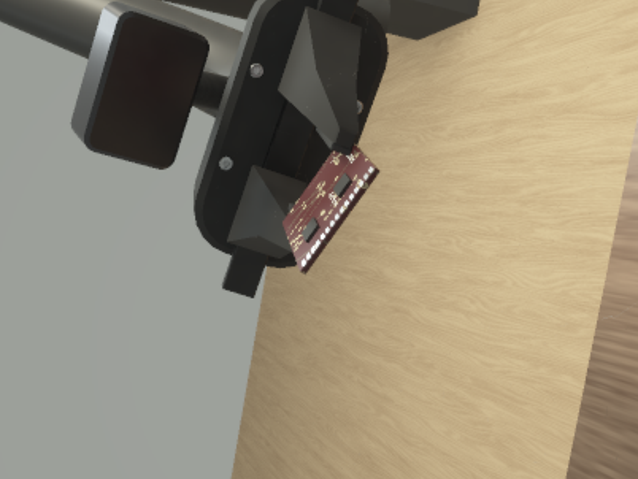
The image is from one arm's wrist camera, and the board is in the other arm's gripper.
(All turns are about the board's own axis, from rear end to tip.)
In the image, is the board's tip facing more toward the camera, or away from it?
toward
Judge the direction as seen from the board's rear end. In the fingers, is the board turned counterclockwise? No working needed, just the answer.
yes
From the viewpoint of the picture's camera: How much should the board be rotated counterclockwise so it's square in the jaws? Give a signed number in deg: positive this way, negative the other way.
16
